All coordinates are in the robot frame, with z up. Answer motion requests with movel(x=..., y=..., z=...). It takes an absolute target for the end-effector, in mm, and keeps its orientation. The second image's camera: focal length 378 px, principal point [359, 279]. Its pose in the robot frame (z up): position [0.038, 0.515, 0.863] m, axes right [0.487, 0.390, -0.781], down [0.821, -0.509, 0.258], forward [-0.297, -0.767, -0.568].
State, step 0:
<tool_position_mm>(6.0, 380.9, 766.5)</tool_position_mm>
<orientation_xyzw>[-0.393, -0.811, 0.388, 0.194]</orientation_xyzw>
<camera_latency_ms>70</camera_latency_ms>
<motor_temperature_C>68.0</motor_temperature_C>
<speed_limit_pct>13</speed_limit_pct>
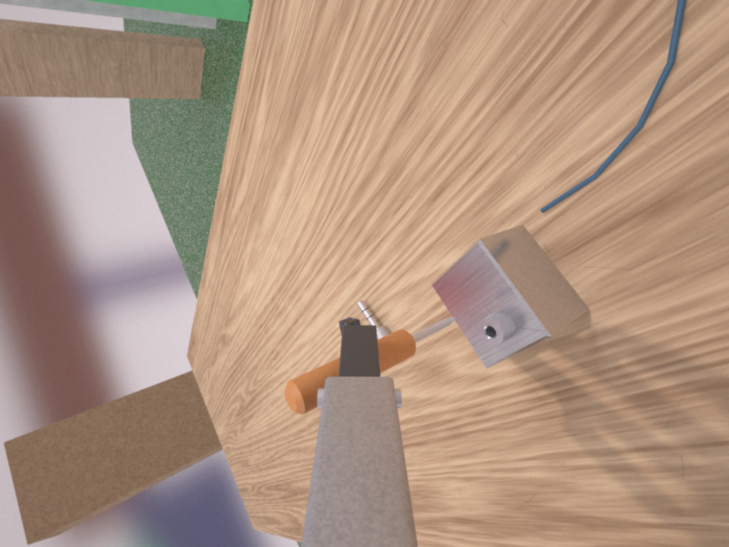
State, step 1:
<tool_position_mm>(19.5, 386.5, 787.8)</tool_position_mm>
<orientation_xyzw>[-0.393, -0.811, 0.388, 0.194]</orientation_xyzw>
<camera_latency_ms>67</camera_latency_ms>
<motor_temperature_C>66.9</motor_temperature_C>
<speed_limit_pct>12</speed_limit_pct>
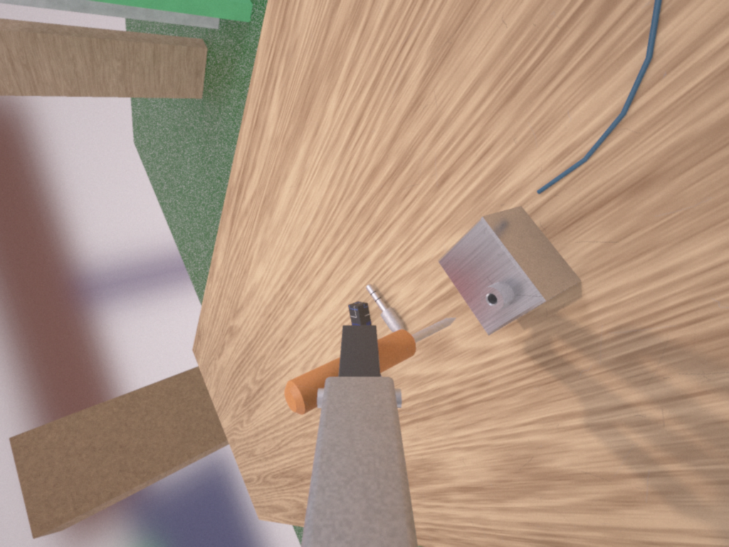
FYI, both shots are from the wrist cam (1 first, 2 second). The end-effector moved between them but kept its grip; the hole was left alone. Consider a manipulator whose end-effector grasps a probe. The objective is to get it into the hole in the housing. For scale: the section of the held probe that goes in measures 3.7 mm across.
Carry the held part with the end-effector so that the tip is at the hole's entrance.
movel(x=19.2, y=386.8, z=759.4)

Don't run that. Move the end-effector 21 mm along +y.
movel(x=19.5, y=407.5, z=787.8)

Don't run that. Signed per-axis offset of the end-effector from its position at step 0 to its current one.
(13.5, 5.6, 21.3)
